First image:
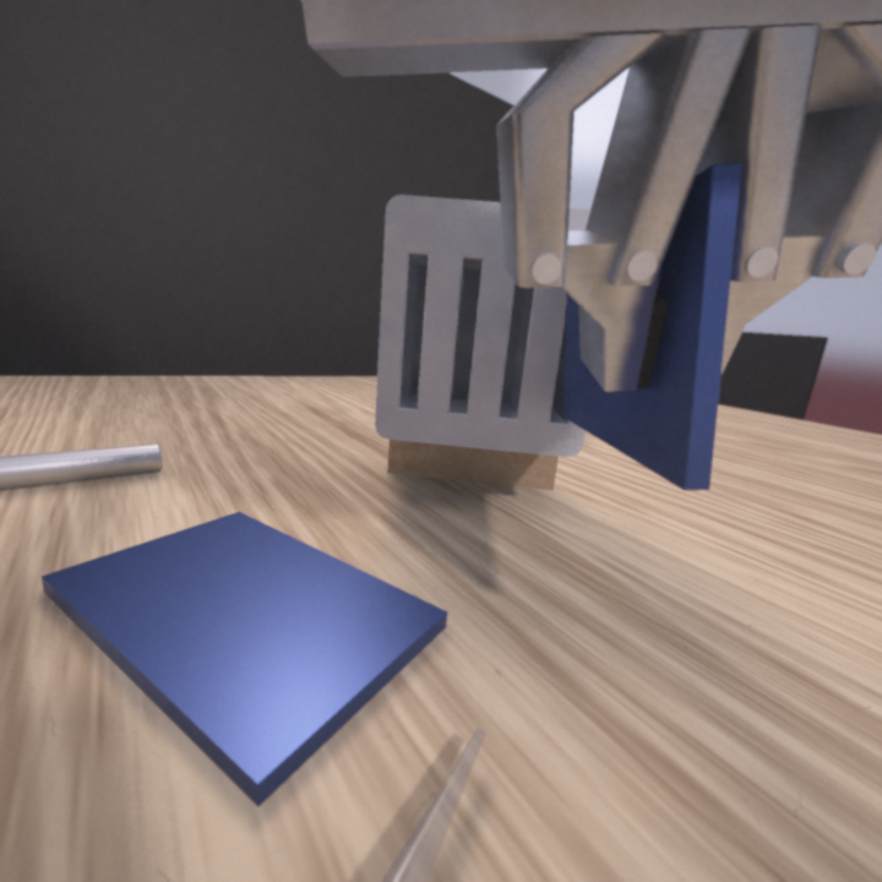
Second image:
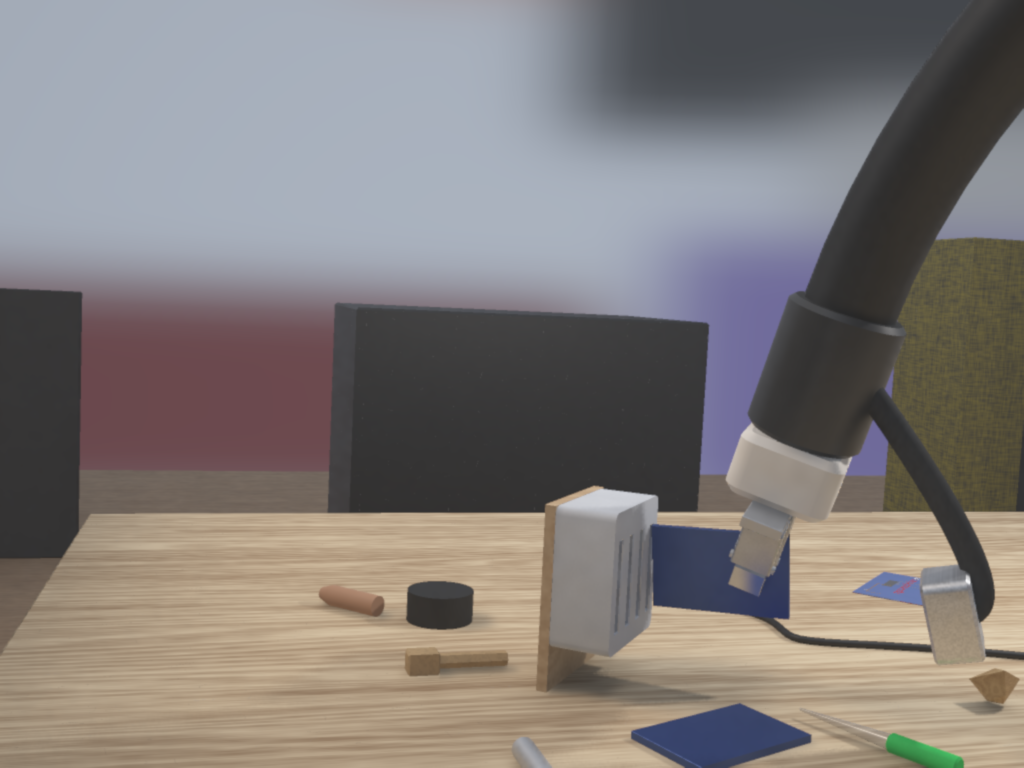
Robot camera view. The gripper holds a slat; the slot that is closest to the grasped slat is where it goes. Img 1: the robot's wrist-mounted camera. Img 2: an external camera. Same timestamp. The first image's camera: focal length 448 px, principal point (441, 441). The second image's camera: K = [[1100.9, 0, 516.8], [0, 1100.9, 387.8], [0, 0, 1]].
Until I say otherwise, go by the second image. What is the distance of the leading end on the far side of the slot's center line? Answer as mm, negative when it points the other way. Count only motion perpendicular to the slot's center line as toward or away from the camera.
-1.1
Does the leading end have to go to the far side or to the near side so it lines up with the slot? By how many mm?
Far side, 1.1 mm
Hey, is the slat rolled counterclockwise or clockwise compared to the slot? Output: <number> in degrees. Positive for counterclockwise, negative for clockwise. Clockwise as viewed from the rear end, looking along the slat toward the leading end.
+7
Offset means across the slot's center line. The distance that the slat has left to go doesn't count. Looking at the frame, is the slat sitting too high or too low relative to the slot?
Too high
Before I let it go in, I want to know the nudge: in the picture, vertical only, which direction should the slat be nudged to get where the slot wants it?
Down
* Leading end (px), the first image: (571, 342)
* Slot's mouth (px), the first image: (570, 348)
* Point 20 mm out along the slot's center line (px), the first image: (585, 352)
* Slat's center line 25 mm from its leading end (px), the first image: (597, 342)
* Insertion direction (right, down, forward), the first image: [0.06, -0.25, 0.97]
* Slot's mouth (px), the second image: (649, 567)
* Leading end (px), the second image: (653, 564)
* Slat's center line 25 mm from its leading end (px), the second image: (695, 568)
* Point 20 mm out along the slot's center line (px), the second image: (682, 572)
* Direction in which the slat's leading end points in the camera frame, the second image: [-0.93, -0.03, 0.38]
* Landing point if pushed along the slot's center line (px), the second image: (649, 564)
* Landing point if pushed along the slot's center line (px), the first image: (570, 342)
